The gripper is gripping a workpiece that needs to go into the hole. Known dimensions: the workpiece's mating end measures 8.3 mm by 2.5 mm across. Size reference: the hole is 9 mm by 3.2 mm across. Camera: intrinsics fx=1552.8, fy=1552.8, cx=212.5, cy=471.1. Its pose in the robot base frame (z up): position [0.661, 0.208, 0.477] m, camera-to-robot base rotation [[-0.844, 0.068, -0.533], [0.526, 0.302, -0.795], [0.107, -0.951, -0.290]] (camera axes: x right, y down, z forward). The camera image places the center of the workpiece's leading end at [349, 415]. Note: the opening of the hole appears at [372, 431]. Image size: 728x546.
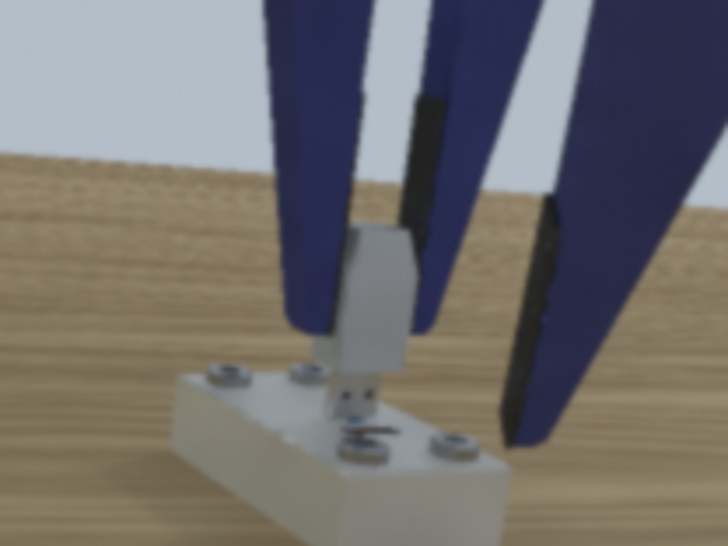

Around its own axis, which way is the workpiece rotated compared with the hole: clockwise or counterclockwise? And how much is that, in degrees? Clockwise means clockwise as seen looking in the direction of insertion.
0 deg
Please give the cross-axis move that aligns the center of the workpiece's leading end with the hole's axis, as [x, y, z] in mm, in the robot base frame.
[0.6, 5.9, 0.0]
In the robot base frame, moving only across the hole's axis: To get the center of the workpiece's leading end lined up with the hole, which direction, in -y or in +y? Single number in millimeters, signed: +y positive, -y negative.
5.9
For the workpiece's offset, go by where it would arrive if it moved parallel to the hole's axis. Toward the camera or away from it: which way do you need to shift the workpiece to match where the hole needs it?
Toward
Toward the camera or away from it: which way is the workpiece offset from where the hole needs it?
Away
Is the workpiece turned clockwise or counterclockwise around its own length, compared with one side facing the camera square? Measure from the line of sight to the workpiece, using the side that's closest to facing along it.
Counterclockwise
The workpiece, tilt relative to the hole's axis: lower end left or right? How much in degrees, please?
0 deg
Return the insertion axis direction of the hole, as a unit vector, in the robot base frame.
[0.00, 0.00, -1.00]
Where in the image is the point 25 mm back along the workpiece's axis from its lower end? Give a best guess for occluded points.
[374, 234]
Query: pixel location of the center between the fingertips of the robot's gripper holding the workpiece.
[358, 331]
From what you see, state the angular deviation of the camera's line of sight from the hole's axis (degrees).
75 deg
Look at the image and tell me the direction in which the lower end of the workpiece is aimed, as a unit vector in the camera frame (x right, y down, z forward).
[-0.11, 0.95, 0.29]
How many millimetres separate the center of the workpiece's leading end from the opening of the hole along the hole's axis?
0.4 mm
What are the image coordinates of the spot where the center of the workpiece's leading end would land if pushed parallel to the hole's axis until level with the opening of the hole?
[349, 418]
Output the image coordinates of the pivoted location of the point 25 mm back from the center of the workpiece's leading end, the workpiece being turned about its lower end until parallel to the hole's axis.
[374, 234]
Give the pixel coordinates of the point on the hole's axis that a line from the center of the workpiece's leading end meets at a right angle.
[372, 428]
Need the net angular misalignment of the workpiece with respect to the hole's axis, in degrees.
0 deg
